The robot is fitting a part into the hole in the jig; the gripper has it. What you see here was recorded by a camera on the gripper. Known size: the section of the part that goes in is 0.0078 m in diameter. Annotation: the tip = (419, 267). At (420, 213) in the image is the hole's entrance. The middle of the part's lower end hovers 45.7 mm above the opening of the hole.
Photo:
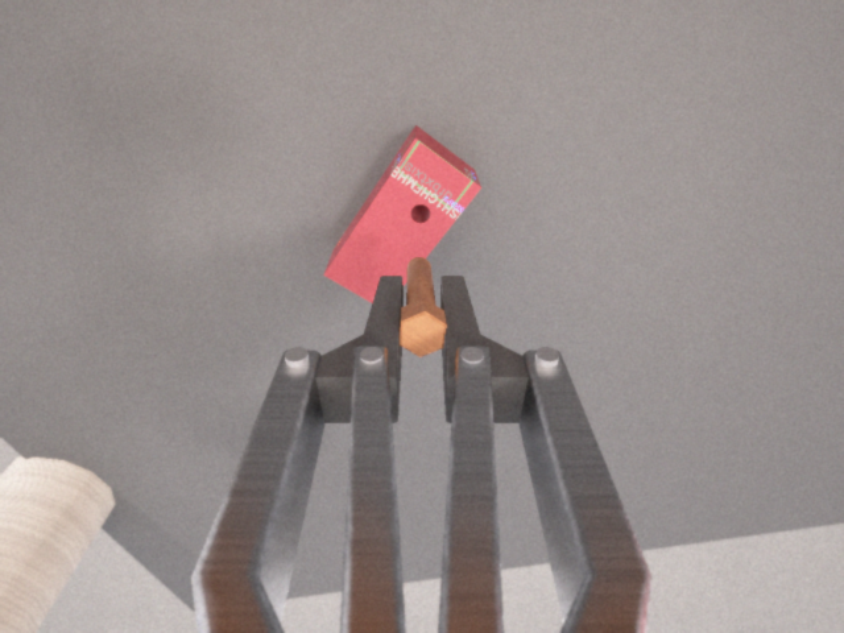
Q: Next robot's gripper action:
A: Tilt the part's rear end 9° away from the camera, pivoting on its tip. Shift the part 0.6 mm right and 1.2 mm towards the camera. Then push it straight in.
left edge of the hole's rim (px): (410, 213)
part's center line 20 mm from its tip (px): (420, 290)
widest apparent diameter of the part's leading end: 20 px
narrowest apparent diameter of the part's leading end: 19 px
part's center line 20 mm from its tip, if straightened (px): (419, 299)
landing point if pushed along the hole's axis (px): (419, 216)
